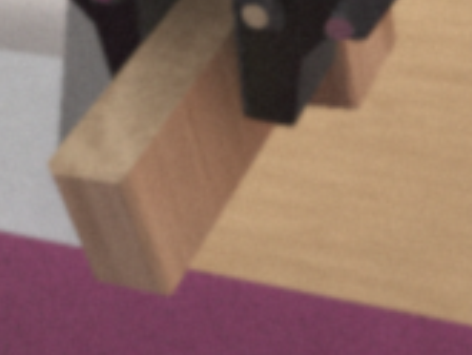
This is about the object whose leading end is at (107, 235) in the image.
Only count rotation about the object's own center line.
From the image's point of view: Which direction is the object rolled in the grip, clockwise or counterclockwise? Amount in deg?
Counterclockwise, 8.2°
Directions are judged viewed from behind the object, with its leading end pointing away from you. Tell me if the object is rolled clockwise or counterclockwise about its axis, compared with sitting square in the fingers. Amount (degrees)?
Clockwise, 8.2°
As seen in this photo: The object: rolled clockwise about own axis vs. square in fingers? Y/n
No
